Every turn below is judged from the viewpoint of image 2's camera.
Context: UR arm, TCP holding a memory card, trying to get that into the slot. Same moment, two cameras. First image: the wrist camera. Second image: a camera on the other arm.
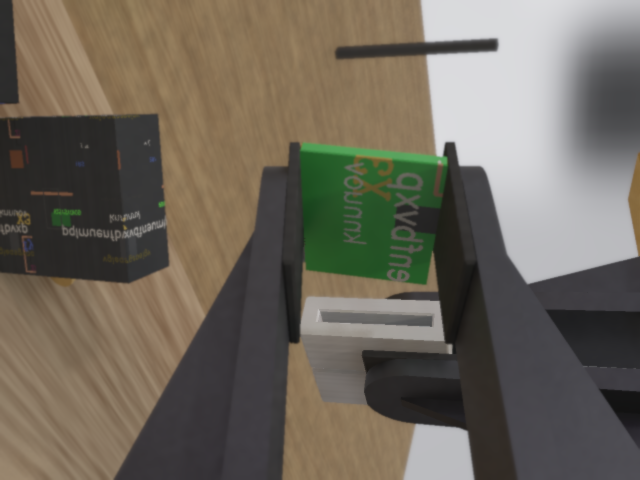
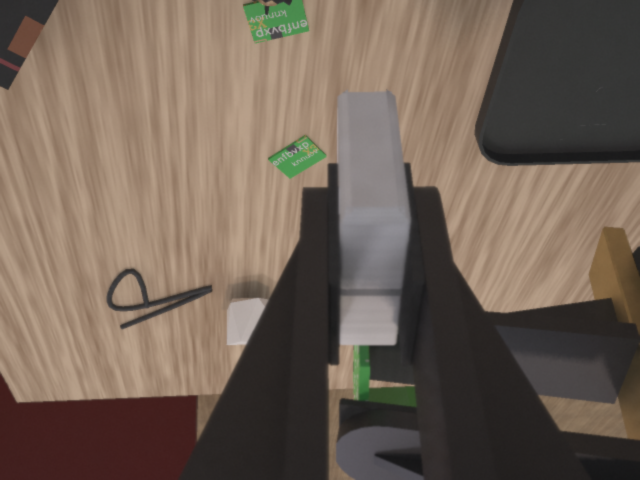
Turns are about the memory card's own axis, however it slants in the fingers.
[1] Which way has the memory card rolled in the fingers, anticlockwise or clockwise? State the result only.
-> anticlockwise

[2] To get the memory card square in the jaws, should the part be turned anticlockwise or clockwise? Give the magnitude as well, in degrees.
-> clockwise, 9°
